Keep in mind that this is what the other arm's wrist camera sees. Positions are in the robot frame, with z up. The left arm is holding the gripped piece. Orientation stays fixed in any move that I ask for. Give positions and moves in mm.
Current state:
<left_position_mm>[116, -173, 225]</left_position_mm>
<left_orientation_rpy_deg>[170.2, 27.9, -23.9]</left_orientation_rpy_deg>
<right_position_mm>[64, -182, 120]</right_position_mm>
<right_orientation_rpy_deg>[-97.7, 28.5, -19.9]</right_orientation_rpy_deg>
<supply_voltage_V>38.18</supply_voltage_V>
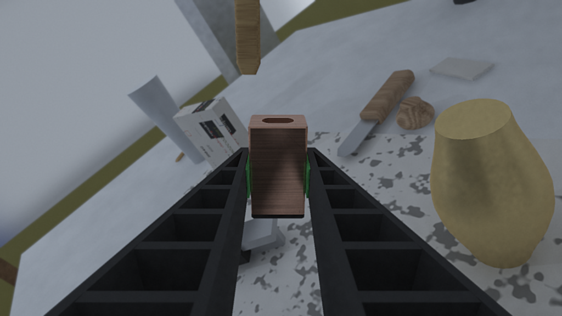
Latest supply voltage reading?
38.18 V
